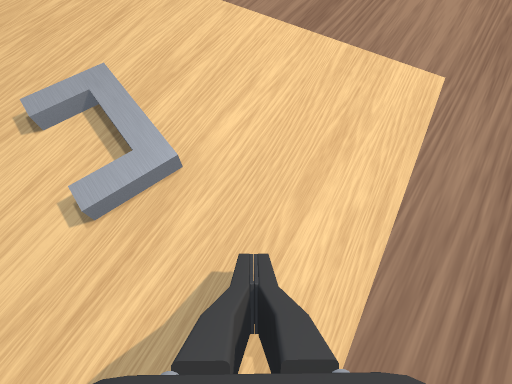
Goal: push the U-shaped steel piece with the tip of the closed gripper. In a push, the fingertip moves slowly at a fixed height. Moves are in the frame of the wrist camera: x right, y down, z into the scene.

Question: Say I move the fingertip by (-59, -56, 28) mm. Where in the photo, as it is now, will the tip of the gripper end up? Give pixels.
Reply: (143, 153)

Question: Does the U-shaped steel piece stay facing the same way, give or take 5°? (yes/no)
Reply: yes
